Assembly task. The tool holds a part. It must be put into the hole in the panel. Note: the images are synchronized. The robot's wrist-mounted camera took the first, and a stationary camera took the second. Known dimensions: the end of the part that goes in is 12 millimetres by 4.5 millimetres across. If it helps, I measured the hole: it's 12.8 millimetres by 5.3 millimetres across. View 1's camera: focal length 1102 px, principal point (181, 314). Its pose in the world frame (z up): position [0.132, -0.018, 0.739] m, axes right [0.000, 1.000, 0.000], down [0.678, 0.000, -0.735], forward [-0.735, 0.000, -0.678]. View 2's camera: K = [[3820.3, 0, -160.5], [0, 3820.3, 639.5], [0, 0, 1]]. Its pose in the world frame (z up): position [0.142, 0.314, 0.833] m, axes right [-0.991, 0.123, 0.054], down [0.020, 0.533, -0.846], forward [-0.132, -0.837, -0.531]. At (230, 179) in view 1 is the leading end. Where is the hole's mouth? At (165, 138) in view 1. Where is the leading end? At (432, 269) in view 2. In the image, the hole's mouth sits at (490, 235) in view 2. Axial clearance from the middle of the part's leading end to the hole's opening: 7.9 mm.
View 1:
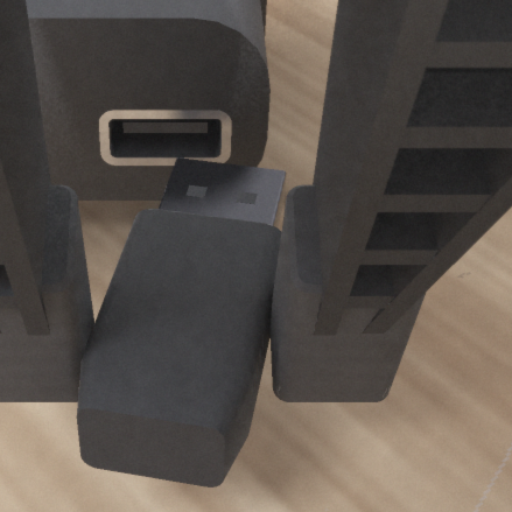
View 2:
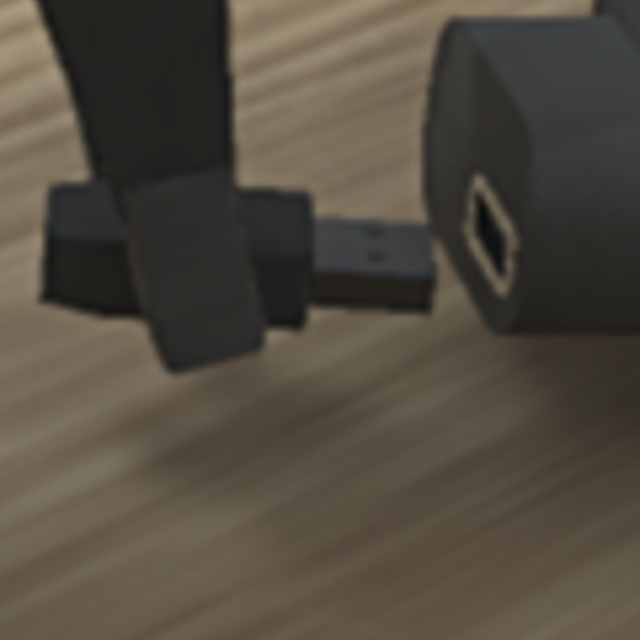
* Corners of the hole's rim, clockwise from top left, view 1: (108, 118), (222, 118), (221, 157), (110, 157)
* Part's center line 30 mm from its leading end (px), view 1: (171, 378)
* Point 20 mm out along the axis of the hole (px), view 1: (163, 249)
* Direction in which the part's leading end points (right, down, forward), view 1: [0.21, -0.68, 0.70]
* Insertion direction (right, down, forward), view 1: [0.00, -0.68, 0.73]
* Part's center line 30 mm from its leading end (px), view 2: (126, 248)
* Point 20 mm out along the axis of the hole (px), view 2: (295, 236)
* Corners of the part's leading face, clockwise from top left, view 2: (432, 222), (437, 276), (432, 317), (427, 262)
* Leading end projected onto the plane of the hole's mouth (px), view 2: (510, 268)
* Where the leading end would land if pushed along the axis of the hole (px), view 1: (228, 139)

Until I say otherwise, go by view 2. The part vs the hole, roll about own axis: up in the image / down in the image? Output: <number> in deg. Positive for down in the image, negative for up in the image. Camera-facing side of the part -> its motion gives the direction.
0

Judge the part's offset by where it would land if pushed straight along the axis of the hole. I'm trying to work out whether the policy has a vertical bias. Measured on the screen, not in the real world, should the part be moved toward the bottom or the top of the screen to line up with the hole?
Top

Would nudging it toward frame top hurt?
No

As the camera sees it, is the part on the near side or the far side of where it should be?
the near side

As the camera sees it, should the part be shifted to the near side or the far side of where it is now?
the far side

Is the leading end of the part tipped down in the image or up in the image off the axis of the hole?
Down

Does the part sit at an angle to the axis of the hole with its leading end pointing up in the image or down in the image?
Down

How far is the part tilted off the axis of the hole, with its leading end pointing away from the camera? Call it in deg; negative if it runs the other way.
-11

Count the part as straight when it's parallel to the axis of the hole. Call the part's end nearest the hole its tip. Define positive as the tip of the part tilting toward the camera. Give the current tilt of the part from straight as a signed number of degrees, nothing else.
11

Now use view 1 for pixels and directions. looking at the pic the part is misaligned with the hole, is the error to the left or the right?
to the right

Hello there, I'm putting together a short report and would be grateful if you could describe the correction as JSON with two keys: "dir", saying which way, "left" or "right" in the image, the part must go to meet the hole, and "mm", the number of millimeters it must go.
{"dir": "left", "mm": 7.2}
